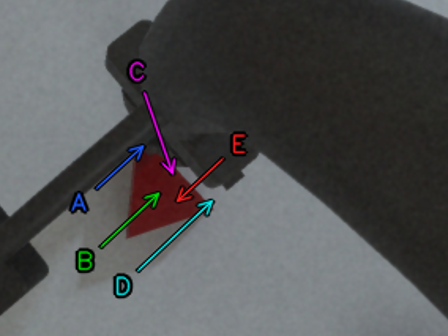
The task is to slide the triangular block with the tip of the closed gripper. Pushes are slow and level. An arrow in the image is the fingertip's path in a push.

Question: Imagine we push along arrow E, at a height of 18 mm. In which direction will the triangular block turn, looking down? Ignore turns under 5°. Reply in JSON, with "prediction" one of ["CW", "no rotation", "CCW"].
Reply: {"prediction": "CW"}
